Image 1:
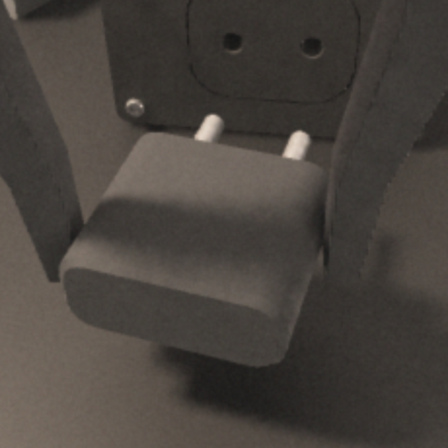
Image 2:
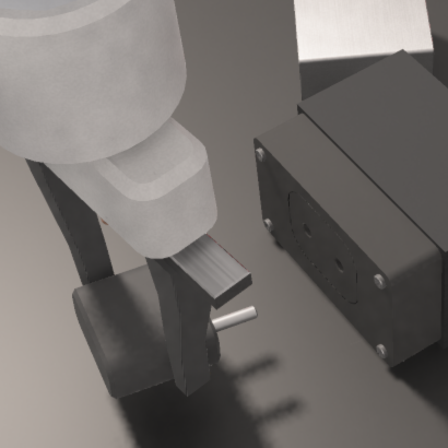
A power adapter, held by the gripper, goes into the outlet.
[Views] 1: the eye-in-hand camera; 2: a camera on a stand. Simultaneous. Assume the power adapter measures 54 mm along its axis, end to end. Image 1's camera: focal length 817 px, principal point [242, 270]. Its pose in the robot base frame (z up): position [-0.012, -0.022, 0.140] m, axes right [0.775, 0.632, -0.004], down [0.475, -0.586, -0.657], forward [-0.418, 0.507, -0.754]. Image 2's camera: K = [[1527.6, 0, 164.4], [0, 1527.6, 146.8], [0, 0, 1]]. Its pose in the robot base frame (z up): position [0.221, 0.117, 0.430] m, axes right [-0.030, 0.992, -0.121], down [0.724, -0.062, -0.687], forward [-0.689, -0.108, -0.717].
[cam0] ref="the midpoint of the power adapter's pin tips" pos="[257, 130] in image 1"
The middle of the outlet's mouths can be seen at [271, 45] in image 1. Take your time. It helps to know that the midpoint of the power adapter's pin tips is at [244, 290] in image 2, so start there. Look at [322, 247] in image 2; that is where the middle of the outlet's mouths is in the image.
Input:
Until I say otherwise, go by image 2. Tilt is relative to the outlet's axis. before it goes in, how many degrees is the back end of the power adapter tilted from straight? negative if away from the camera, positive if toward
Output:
-4°
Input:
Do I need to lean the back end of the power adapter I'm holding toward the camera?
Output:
Yes.
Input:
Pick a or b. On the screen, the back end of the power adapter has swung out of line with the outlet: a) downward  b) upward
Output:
b
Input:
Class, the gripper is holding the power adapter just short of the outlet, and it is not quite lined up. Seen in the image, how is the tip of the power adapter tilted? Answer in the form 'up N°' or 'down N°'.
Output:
down 10°
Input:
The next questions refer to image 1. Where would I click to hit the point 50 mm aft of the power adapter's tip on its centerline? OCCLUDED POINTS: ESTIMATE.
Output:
[177, 299]
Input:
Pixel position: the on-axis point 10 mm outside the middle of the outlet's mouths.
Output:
[267, 70]
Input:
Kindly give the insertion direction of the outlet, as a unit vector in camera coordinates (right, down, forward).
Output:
[0.12, -0.75, 0.65]
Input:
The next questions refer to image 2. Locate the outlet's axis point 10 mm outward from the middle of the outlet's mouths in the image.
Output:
[298, 261]
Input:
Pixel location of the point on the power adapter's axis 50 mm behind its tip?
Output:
[103, 339]
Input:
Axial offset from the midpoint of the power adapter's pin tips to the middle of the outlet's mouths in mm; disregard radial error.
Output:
31.5 mm
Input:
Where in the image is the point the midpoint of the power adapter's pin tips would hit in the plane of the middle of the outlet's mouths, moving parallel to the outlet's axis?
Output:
[322, 247]
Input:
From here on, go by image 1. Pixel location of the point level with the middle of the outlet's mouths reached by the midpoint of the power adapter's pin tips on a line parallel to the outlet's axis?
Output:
[272, 45]
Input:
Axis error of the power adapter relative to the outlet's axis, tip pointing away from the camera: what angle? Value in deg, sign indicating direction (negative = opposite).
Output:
1
